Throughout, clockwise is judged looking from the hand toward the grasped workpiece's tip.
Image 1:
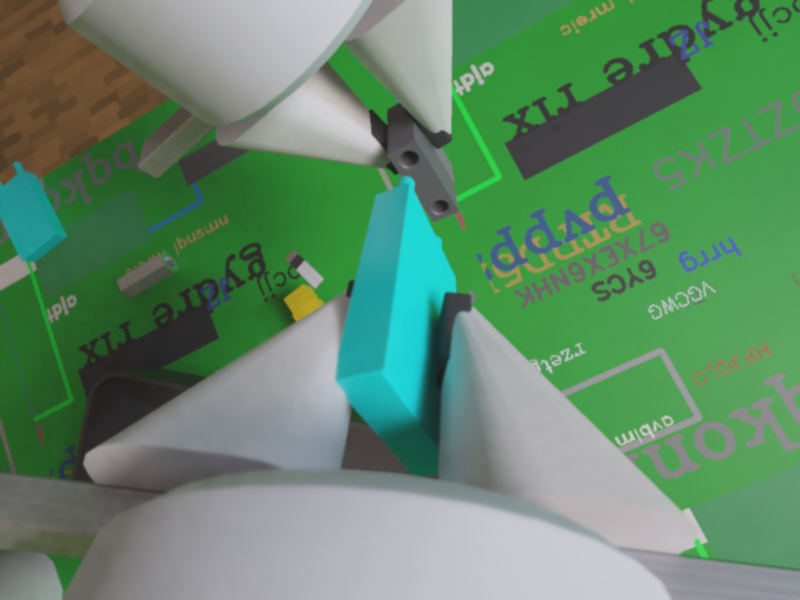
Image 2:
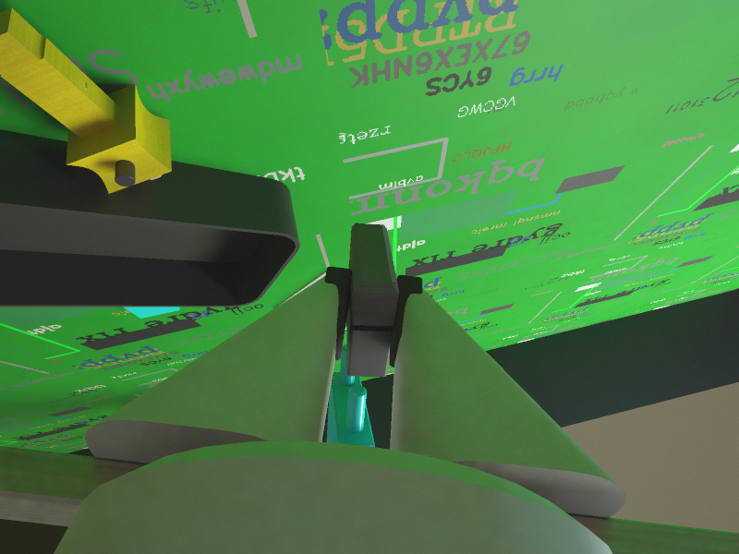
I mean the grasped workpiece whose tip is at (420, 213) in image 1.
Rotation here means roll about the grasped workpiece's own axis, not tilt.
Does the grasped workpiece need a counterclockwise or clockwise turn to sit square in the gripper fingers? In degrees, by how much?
30° clockwise
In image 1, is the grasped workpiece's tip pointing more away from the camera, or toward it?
away
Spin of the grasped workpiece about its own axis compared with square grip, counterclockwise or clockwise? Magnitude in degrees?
30° counterclockwise
